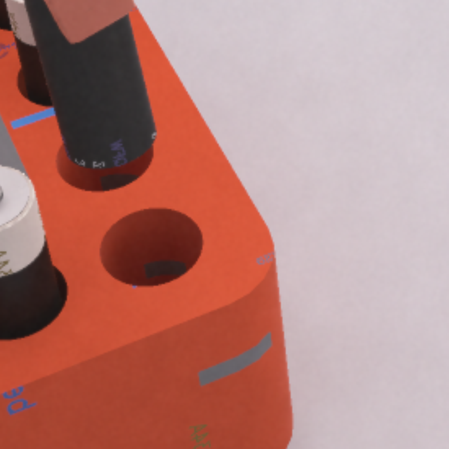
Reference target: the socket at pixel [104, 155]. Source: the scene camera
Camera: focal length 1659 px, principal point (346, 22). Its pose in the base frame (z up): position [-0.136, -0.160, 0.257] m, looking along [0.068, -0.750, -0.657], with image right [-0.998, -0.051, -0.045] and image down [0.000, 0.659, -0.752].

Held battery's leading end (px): (111, 142)
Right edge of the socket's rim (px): (153, 145)
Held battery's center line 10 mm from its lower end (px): (98, 89)
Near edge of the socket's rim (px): (111, 190)
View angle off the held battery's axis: 55°
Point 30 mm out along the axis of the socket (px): (79, 28)
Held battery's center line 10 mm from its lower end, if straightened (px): (102, 95)
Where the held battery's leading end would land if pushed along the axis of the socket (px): (133, 255)
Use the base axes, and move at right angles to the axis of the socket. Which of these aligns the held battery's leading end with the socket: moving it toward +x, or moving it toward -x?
+x
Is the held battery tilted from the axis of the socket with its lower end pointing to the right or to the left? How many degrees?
3° right
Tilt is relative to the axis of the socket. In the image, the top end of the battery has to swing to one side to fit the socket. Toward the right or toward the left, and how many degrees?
Toward the right, 3°
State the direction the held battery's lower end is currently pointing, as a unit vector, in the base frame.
[-0.09, 0.14, -0.99]
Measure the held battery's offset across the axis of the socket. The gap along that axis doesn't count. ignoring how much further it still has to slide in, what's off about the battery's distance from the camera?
it's too close
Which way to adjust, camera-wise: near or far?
Far.
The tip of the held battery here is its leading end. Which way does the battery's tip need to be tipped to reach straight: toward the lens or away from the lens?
Away from the lens, by 10°.
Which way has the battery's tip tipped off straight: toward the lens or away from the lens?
Toward the lens, by 10°.
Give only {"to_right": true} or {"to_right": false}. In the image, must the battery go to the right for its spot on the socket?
{"to_right": false}
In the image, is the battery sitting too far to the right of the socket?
Yes
